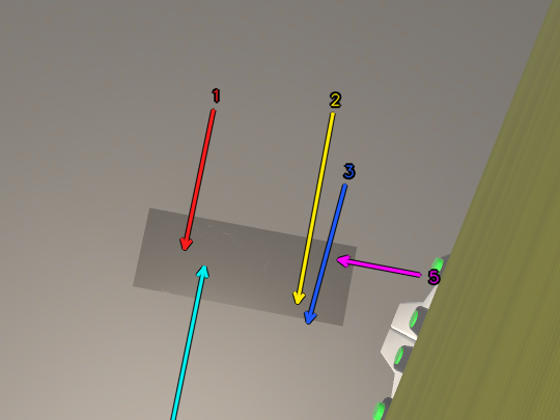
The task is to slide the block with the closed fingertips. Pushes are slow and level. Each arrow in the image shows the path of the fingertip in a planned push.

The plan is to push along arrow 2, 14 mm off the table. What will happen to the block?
It slides, and turns clockwise by about 45° (seen from above).
